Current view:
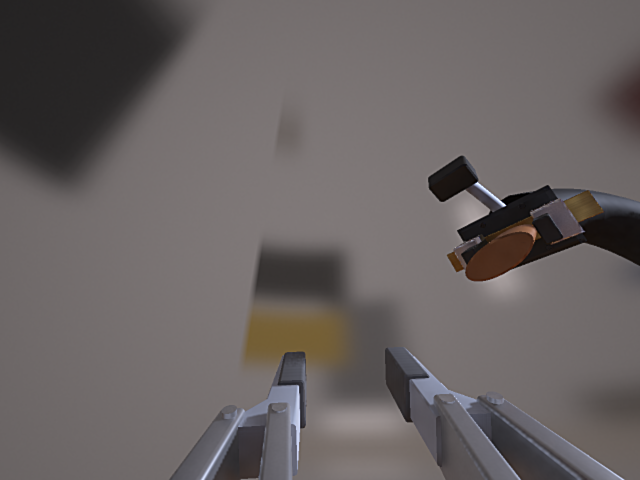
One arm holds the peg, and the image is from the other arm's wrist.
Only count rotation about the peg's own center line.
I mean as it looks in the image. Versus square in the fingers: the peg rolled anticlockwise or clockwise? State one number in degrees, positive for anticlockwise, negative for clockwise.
12

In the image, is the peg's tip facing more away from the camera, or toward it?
toward

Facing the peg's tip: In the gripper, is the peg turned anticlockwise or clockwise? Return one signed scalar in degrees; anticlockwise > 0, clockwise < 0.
12

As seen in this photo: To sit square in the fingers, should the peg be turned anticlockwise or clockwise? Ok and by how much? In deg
12 degrees clockwise
